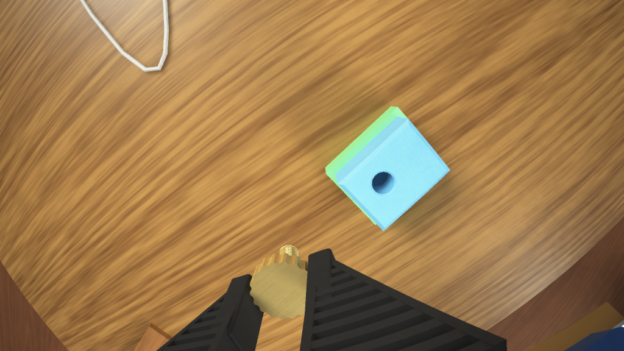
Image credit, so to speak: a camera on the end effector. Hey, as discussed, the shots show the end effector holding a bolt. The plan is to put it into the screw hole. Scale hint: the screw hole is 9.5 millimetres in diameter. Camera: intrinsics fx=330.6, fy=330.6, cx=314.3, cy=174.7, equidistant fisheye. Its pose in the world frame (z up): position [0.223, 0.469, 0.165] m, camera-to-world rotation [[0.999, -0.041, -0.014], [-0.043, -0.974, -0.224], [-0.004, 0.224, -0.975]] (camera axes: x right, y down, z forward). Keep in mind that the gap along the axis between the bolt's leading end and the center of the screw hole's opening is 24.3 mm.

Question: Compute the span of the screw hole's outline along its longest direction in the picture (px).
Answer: 23 px
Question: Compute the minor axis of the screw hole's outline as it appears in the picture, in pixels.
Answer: 22 px
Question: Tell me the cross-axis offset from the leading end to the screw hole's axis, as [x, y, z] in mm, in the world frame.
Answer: [38.2, 18.3, 0.0]
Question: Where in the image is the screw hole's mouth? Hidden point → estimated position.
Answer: (383, 183)
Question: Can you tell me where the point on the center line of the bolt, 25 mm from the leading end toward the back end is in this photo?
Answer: (283, 289)
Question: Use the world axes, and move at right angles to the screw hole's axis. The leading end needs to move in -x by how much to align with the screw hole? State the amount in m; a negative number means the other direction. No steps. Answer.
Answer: -0.0382
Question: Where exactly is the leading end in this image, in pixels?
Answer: (289, 254)
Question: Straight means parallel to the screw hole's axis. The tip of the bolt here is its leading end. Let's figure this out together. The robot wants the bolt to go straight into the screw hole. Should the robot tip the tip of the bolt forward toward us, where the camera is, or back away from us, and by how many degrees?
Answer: Forward toward us, 3 degrees.
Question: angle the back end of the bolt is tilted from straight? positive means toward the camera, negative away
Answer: +3°
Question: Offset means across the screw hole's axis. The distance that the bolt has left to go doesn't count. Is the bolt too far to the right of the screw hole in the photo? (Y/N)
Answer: N
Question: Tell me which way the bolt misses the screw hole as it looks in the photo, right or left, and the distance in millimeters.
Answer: Left, 40.7 millimeters
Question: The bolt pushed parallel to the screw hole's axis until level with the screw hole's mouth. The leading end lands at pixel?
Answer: (293, 228)
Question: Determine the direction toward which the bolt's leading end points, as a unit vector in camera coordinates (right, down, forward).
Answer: [-0.01, -0.17, 0.98]
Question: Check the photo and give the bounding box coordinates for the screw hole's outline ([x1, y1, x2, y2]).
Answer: [372, 172, 394, 194]
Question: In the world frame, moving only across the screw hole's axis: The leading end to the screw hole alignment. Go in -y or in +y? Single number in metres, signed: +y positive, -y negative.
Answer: 0.0183
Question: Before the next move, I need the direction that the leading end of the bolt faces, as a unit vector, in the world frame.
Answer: [-0.01, -0.05, -1.00]
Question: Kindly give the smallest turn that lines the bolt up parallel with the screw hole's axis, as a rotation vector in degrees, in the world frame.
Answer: [3, -1, 0]
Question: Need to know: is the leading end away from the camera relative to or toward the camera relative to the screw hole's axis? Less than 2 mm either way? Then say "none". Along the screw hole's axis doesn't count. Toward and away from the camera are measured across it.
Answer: Away
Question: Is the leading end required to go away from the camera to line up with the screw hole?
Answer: No
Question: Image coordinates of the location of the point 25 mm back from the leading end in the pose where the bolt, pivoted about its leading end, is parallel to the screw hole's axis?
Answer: (282, 292)
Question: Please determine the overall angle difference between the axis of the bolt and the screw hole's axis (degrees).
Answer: 3°
